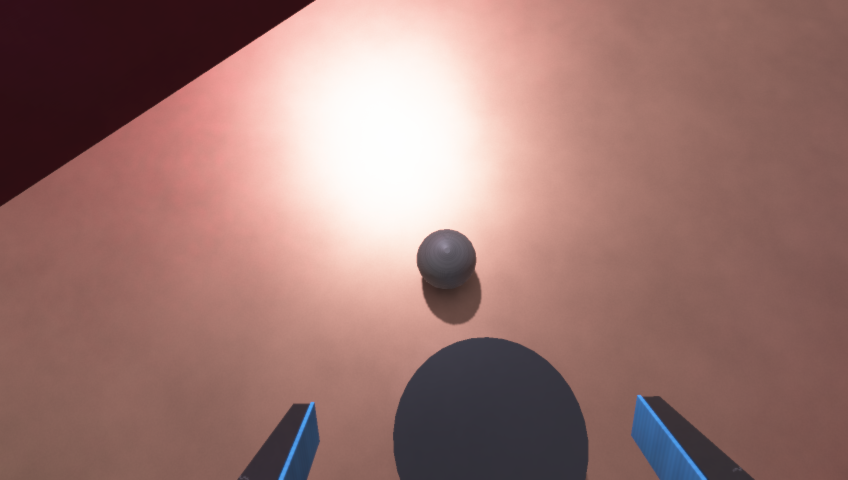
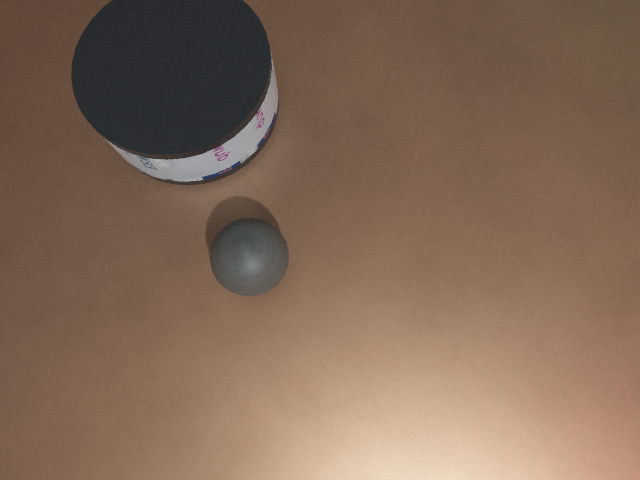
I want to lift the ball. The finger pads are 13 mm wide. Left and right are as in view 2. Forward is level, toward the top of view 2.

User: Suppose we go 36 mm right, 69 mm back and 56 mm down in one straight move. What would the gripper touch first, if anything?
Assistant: Nothing
